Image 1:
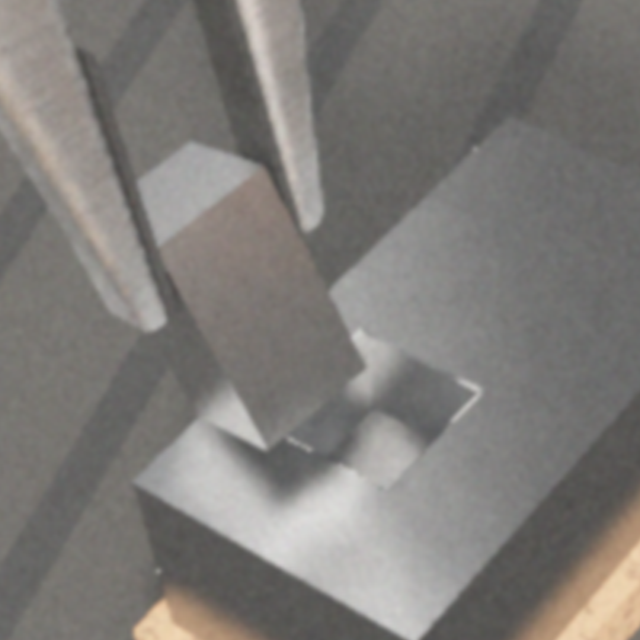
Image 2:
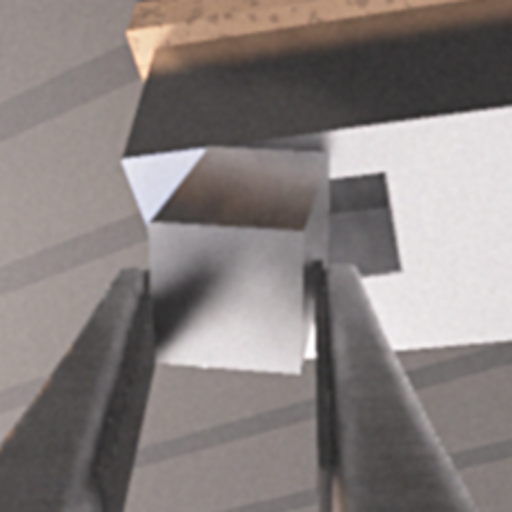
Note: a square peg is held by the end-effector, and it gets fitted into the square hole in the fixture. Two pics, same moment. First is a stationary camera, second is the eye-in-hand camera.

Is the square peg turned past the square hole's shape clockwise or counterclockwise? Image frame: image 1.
clockwise
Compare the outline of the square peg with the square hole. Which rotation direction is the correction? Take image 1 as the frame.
Counterclockwise
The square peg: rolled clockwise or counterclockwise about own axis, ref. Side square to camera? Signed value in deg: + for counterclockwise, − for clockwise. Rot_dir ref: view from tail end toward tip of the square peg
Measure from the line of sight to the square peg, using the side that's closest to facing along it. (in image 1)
20.7
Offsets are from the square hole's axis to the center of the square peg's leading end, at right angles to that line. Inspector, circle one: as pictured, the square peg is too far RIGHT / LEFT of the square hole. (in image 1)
Left
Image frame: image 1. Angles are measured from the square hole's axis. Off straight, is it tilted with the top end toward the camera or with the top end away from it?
Top away
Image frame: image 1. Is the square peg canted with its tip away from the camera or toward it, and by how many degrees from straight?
Tip toward the camera, 16.1°
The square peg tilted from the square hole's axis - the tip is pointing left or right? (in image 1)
Right
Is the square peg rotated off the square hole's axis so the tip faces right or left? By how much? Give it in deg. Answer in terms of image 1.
15.1 degrees right
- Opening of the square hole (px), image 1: (373, 407)
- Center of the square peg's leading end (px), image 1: (281, 391)
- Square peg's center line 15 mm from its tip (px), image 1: (224, 286)
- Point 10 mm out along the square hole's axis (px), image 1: (364, 347)
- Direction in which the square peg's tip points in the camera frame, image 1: [0.35, 0.77, 0.53]
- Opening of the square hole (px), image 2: (328, 232)
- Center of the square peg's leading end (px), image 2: (268, 208)
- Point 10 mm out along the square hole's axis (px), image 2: (326, 287)
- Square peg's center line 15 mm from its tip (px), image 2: (247, 252)
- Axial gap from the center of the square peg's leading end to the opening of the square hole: 3.4 mm
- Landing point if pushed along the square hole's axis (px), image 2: (270, 190)
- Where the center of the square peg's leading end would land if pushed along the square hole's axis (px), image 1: (285, 411)
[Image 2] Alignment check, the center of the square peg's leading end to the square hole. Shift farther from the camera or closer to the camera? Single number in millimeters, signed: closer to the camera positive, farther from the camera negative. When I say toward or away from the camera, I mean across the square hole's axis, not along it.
-6.3
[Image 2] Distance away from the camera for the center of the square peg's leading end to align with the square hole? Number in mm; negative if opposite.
6.3
